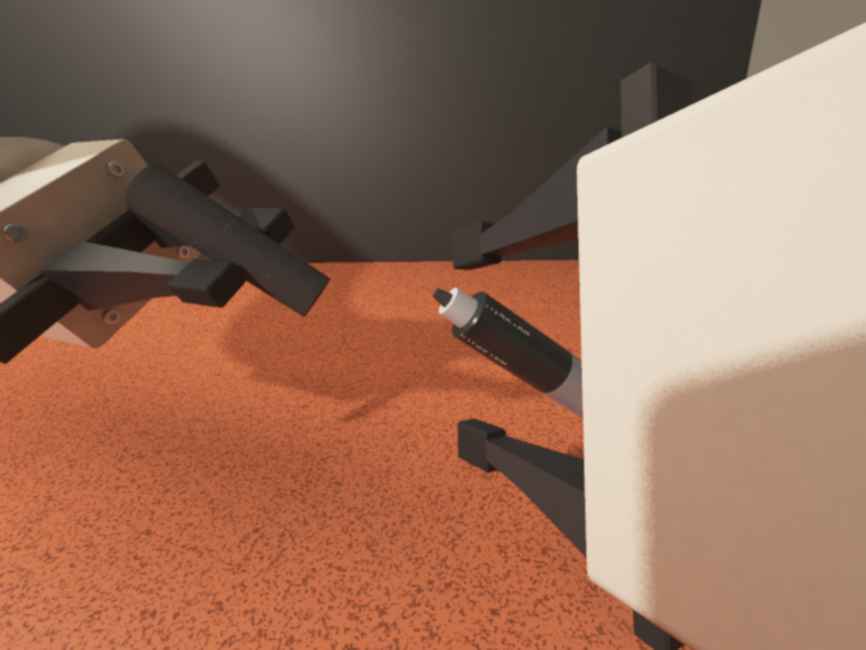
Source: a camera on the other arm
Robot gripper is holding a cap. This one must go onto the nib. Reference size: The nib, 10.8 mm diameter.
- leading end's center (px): (317, 298)
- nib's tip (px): (435, 292)
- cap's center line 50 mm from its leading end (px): (147, 187)
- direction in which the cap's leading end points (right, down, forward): [0.80, 0.55, 0.25]
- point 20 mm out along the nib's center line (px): (382, 256)

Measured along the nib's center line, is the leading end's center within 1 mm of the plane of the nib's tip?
no
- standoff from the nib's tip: 29.6 mm
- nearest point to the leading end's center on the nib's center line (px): (355, 238)
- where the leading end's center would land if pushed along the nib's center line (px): (403, 349)
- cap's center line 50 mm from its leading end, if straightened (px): (139, 191)

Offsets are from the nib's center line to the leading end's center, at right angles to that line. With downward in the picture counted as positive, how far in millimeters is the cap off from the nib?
+20.5 mm

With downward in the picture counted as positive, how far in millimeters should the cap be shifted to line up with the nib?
-20.5 mm

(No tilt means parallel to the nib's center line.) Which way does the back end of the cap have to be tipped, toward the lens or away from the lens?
Toward the lens

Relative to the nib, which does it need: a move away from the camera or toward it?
away

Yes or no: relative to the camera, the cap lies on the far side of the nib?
No

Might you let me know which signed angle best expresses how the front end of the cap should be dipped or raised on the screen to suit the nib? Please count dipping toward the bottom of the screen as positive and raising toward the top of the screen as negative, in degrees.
-1.9°

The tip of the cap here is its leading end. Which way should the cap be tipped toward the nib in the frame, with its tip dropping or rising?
rising
